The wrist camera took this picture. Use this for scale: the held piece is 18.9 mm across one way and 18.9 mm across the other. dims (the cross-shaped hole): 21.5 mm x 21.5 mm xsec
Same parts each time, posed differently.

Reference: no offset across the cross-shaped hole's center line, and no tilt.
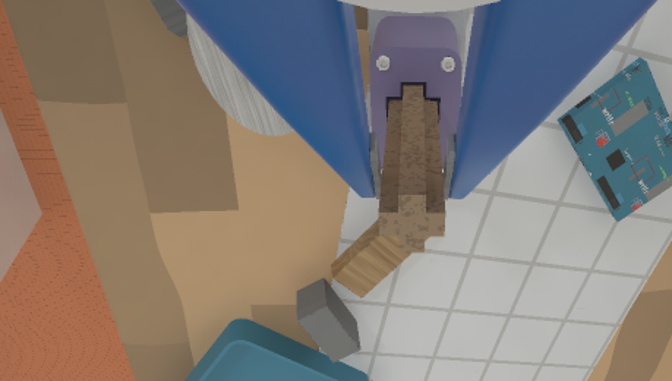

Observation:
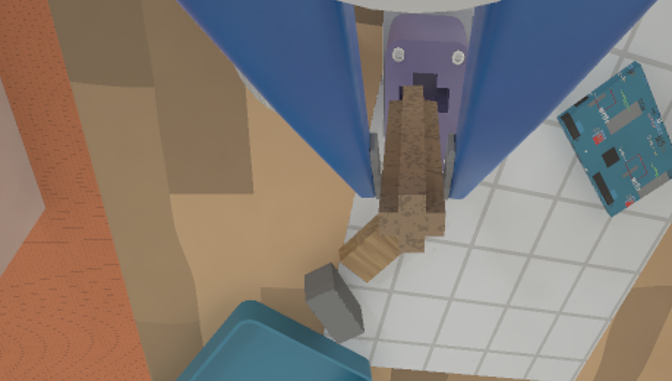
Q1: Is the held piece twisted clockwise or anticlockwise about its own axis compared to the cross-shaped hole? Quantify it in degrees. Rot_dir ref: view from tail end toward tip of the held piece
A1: Anticlockwise, 1.5°
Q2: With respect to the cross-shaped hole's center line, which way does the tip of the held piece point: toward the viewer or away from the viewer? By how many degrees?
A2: Toward, 1.1°
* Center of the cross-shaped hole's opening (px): x=424, y=99
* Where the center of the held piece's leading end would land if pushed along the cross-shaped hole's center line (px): x=413, y=92

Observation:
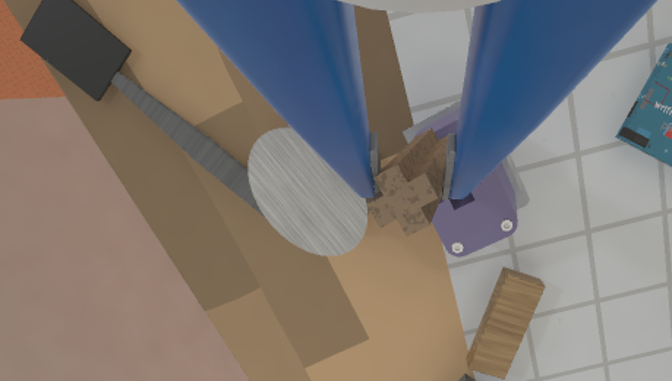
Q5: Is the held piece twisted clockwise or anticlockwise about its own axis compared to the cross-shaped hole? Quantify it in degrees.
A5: Anticlockwise, 1.2°
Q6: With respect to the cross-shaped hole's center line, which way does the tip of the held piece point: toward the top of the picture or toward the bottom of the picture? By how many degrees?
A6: Down, 2.3°
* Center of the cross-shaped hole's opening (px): x=454, y=183
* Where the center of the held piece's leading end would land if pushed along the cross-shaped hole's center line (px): x=436, y=149

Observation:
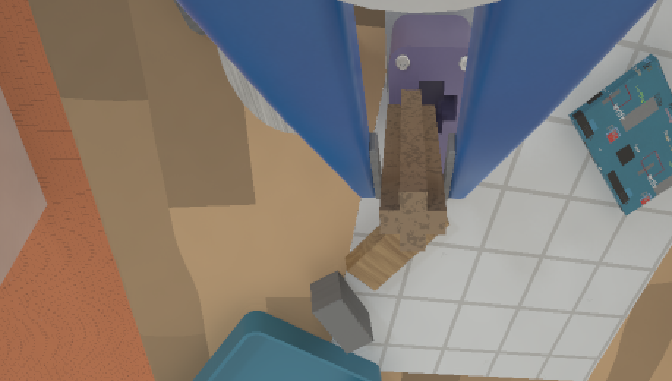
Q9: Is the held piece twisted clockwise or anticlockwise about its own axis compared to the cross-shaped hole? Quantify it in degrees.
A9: 0.0°
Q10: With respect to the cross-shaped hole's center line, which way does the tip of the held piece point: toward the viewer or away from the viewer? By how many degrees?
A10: Away, 2.5°
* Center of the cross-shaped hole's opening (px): x=430, y=107
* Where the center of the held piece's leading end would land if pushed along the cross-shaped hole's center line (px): x=411, y=108

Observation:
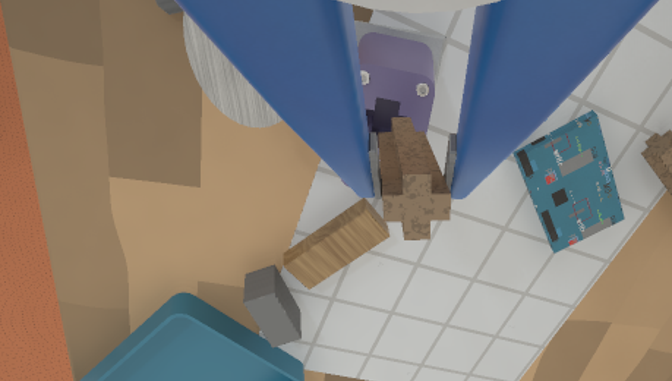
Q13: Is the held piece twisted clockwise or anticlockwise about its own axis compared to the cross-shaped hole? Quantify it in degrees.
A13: Anticlockwise, 11.0°
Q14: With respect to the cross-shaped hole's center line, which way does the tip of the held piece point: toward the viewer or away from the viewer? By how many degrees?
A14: Away, 11.7°
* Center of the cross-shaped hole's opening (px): x=384, y=124
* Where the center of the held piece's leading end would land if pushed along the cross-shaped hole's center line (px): x=402, y=127
